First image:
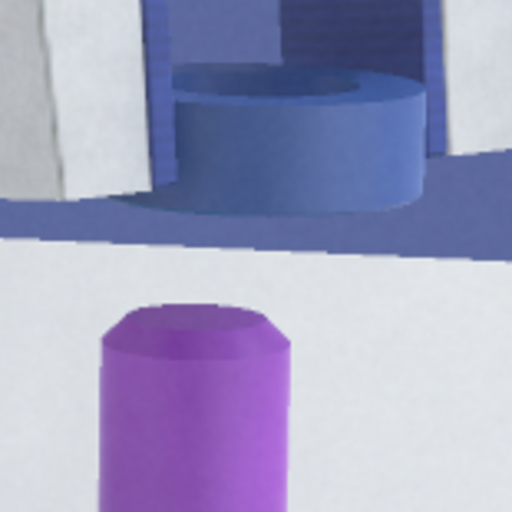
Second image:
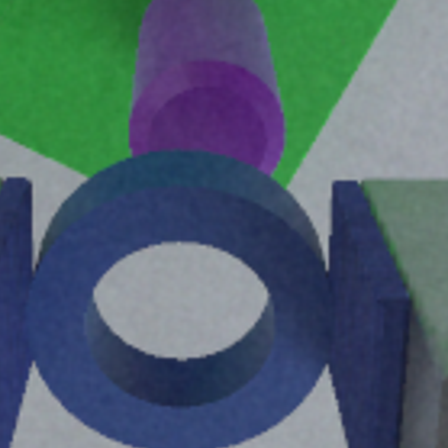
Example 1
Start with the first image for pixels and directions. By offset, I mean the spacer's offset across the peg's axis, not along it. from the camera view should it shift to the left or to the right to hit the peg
to the left
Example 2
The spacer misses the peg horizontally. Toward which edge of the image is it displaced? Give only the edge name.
right
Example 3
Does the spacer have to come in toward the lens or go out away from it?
out
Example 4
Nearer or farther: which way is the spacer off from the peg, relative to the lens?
Nearer
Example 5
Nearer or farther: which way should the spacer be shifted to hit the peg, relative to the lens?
Farther
